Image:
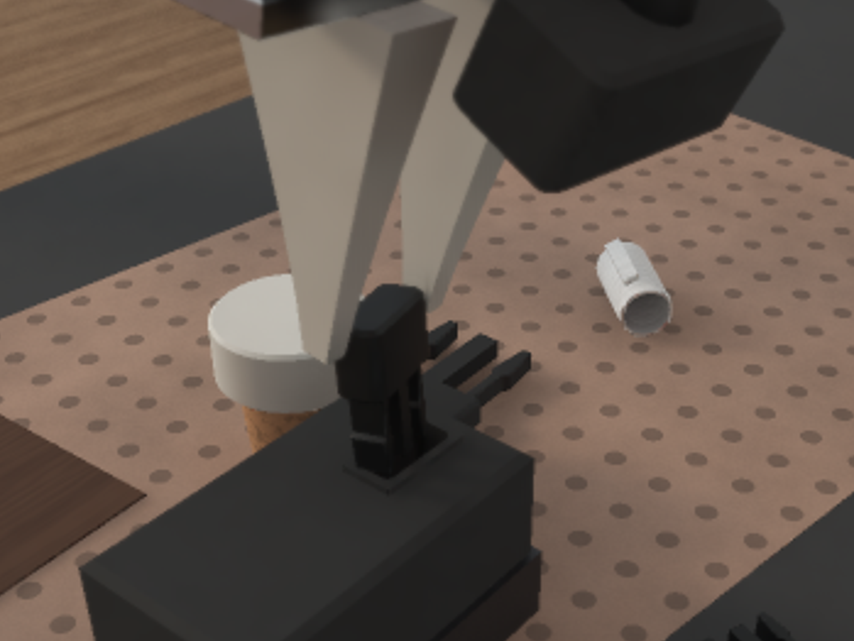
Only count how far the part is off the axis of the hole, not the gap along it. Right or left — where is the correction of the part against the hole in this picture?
Right

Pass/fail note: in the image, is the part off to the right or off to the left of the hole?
Off to the left

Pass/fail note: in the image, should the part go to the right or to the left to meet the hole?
To the right

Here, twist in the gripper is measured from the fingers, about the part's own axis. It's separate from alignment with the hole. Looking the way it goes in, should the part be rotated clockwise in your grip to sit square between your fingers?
Yes

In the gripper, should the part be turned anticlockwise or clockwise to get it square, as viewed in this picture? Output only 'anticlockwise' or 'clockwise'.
clockwise

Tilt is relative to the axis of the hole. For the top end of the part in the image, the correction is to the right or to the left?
right

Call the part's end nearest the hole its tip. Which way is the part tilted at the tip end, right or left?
Right

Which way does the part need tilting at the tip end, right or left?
Left

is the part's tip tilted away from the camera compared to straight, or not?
no

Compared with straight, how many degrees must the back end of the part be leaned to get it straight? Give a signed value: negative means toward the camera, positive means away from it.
-7°

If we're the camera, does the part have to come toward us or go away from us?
away from us

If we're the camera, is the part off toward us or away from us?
toward us

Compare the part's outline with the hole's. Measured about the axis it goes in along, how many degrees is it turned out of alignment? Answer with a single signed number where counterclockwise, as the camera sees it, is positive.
+15 degrees
